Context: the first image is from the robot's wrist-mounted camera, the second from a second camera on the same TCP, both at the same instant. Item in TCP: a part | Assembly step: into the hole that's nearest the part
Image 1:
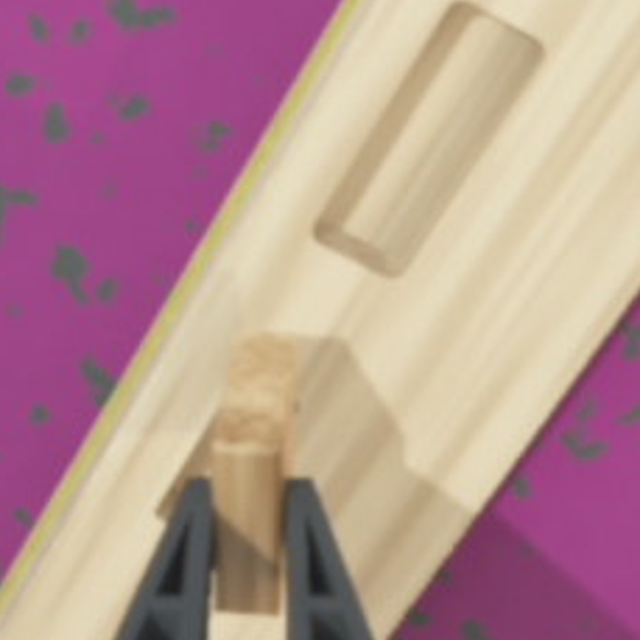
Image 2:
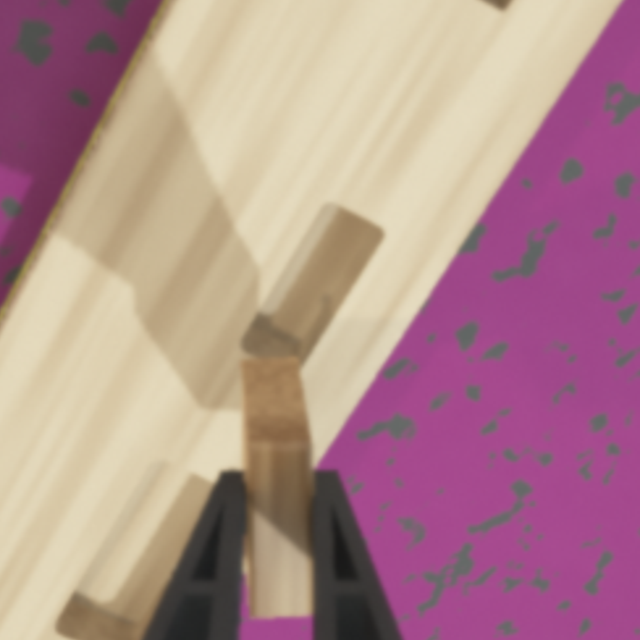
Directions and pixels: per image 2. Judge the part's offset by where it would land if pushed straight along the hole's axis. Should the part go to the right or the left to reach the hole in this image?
The right

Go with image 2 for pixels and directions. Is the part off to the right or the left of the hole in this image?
The left

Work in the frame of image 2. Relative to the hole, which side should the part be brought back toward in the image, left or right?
Right

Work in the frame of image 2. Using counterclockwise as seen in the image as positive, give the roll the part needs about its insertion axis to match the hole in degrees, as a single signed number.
-29

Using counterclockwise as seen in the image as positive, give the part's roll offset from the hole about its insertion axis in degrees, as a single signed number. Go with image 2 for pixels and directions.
29

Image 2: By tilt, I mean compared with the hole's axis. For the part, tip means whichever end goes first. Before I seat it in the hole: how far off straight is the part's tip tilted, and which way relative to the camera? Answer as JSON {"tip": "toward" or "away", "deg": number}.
{"tip": "away", "deg": 4}

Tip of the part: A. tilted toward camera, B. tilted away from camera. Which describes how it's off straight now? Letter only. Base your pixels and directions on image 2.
B

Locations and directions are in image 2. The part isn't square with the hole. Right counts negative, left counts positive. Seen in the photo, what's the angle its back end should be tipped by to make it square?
4°

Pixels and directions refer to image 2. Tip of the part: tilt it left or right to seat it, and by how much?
Right by 4°

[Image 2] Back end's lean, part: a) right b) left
a

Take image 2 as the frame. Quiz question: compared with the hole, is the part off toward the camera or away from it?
Away from it

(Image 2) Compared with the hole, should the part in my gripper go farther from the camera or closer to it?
It should go closer to the camera.
